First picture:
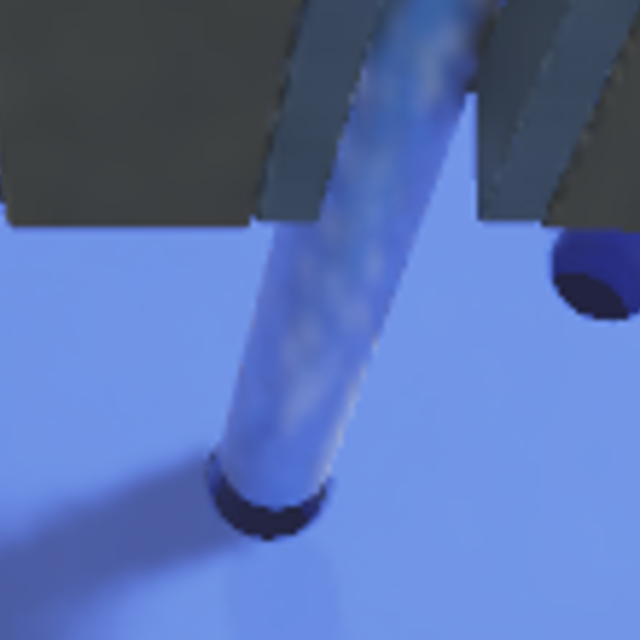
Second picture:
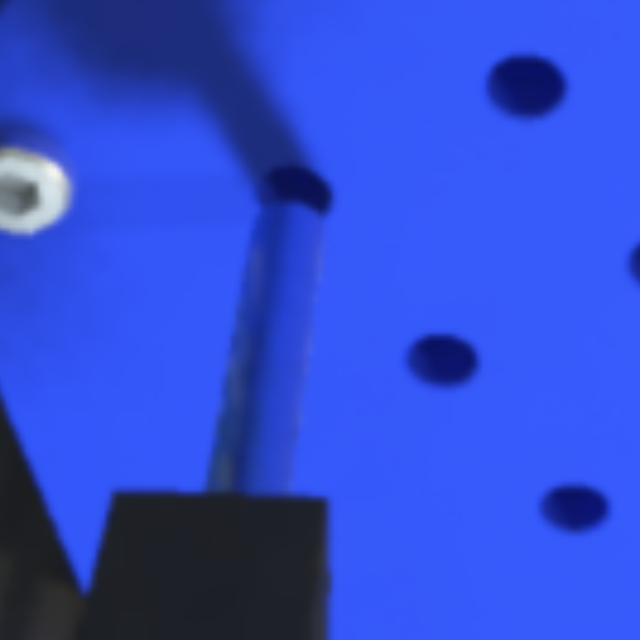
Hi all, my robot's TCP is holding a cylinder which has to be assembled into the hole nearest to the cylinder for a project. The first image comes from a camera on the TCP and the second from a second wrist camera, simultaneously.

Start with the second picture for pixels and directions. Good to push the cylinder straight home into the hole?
Yes. It's lined up and straight, so push it straight in.
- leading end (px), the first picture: (274, 457)
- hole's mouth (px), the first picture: (268, 482)
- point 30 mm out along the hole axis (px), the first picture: (387, 103)
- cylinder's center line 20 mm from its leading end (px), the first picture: (348, 219)
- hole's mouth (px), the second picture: (292, 197)
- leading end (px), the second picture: (289, 225)
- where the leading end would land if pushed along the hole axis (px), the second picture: (293, 196)
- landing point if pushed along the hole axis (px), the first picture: (267, 480)

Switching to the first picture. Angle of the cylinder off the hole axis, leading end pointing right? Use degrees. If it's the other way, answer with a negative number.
0
